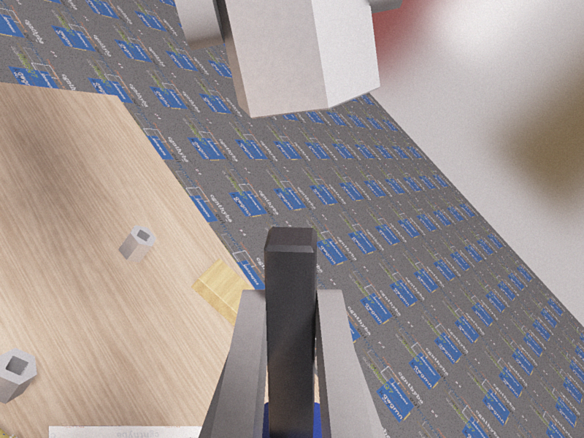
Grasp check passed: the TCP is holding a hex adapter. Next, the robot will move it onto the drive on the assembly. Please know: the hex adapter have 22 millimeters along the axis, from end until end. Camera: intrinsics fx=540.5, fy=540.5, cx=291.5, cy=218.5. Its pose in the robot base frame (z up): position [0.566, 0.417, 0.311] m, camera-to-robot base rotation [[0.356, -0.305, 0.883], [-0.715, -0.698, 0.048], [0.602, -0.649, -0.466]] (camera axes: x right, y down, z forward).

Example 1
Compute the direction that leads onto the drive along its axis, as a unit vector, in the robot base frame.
[0.08, -0.62, -0.78]
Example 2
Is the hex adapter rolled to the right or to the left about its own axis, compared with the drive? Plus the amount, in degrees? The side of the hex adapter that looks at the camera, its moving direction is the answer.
right, 18°
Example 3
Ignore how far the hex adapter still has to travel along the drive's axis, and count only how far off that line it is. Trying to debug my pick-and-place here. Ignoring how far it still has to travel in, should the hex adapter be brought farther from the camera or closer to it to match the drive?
Farther
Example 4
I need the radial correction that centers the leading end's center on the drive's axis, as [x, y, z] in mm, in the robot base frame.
[4.1, 3.6, -2.4]
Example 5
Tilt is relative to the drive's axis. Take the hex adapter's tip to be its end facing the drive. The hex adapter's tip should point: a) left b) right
a
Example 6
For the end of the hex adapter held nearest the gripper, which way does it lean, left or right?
left
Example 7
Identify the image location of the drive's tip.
[291, 235]
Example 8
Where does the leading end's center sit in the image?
[306, 98]
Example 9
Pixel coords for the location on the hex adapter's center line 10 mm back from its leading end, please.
[295, 32]
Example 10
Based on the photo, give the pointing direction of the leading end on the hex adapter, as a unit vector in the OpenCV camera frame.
[0.18, 0.90, 0.39]
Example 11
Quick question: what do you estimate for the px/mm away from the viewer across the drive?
2.3
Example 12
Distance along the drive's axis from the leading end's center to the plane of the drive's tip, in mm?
26.8 mm
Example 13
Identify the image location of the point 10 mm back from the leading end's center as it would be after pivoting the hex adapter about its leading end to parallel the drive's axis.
[307, 31]
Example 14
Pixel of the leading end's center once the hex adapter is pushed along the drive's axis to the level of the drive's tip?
[305, 248]
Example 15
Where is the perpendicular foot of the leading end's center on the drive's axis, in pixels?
[290, 91]
